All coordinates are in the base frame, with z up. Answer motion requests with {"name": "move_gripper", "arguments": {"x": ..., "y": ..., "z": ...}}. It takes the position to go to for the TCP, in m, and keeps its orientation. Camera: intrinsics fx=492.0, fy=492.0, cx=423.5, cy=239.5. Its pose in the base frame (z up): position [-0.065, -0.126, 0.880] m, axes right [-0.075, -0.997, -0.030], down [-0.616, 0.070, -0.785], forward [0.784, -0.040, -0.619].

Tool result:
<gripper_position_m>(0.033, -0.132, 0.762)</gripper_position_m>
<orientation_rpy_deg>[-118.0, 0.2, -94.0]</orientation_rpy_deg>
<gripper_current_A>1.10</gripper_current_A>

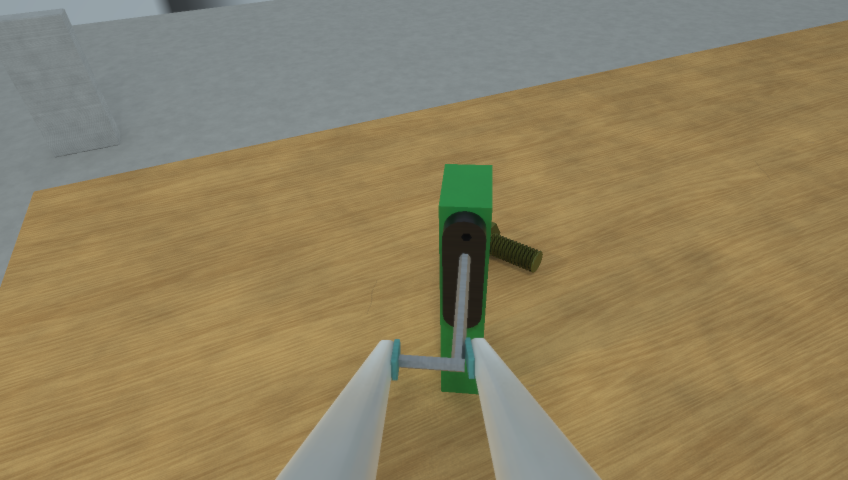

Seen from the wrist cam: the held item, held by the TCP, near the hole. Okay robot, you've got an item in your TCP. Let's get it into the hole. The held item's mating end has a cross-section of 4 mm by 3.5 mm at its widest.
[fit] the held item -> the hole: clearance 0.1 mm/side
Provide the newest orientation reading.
[-118.0, 0.2, -94.0]
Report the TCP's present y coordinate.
-0.132 m
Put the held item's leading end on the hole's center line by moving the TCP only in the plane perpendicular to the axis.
{"name": "move_gripper", "arguments": {"x": 0.033, "y": -0.132, "z": 0.762}}
